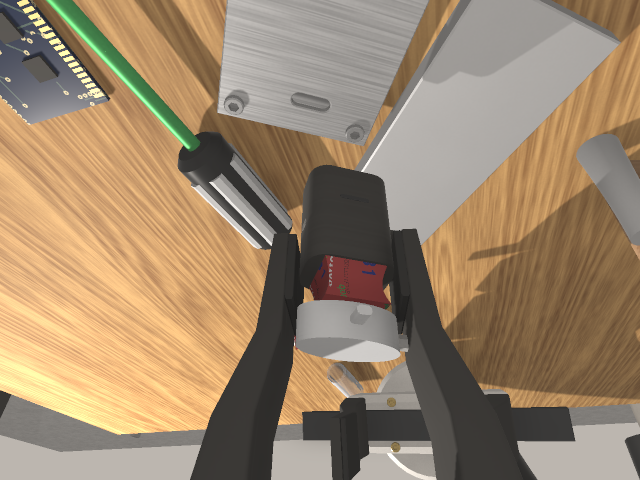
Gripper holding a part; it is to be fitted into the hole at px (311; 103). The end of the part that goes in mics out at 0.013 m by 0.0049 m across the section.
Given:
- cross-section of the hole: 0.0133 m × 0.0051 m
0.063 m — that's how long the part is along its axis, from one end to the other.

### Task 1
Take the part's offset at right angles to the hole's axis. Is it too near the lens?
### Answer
No
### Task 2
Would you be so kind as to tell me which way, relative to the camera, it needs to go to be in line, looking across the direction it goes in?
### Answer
Toward the camera
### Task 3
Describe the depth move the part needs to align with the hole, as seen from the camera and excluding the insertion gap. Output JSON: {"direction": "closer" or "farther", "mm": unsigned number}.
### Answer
{"direction": "closer", "mm": 15.4}
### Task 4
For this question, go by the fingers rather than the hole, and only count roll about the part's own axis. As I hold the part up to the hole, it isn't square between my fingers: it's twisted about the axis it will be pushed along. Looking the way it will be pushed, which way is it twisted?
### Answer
Clockwise
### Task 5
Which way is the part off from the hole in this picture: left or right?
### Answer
right
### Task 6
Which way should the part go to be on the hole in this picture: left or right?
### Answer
left
